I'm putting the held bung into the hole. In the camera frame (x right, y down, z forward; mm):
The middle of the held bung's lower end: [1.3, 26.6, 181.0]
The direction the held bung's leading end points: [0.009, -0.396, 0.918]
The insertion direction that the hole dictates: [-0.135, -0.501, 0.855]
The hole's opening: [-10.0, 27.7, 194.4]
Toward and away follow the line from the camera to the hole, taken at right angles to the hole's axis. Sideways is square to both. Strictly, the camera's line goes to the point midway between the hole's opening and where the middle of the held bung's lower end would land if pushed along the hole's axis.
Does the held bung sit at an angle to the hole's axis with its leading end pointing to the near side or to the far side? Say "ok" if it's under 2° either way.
Far side
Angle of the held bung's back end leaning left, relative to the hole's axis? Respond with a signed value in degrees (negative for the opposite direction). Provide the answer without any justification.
7
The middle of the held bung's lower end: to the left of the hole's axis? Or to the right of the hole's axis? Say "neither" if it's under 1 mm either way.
Right
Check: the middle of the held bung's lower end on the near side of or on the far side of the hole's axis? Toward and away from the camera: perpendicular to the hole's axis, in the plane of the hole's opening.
Near side
